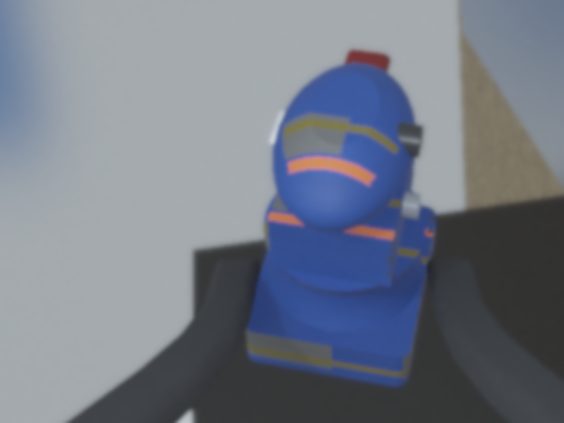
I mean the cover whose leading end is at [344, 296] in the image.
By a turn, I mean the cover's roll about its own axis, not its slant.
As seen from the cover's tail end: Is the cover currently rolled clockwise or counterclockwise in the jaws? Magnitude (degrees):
Clockwise, 12°

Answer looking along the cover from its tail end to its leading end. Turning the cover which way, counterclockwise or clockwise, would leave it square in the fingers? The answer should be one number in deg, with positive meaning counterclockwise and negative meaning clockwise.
12

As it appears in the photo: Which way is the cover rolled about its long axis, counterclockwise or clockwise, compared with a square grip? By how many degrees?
Clockwise, 12°
